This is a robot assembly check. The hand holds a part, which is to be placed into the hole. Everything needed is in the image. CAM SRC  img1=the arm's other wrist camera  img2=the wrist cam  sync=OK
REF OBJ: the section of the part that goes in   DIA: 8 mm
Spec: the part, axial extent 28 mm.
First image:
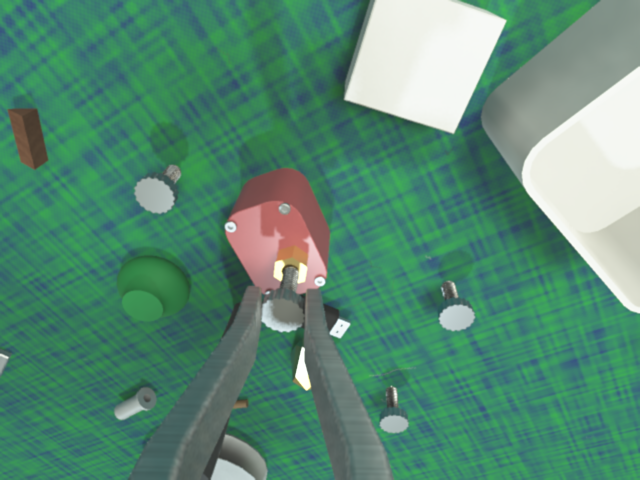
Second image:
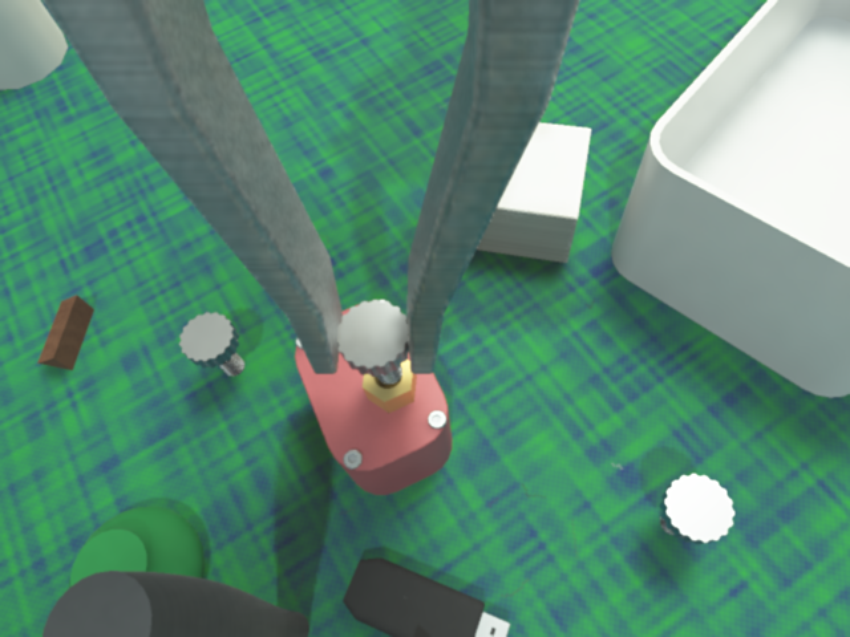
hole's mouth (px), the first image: (290, 271)
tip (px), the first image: (291, 273)
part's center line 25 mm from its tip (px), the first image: (283, 310)
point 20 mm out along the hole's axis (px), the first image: (284, 299)
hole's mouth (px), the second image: (388, 375)
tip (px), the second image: (389, 372)
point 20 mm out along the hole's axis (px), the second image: (378, 347)
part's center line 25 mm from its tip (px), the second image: (374, 338)
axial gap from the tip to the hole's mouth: 2 mm
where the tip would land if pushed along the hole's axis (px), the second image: (390, 374)
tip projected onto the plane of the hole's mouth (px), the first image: (291, 271)
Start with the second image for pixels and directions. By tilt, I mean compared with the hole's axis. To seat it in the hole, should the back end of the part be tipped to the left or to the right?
right
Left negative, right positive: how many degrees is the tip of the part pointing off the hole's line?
2°
